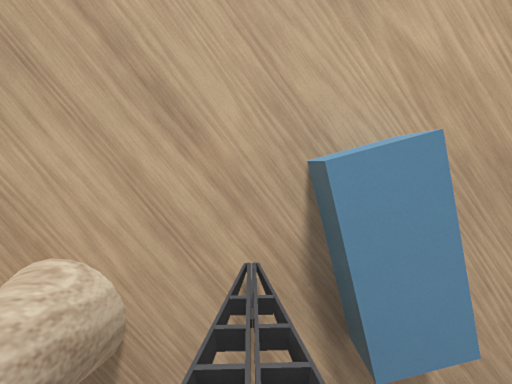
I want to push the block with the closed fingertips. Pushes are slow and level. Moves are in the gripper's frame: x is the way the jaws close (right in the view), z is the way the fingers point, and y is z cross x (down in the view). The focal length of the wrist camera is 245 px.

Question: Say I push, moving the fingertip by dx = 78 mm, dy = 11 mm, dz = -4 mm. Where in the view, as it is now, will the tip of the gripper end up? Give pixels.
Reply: (388, 283)

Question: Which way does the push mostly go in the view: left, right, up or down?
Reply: right

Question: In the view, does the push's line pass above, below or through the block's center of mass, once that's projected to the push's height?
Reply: Below it

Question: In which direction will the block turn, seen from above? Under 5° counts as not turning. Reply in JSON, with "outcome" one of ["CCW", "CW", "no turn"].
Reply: {"outcome": "CCW"}
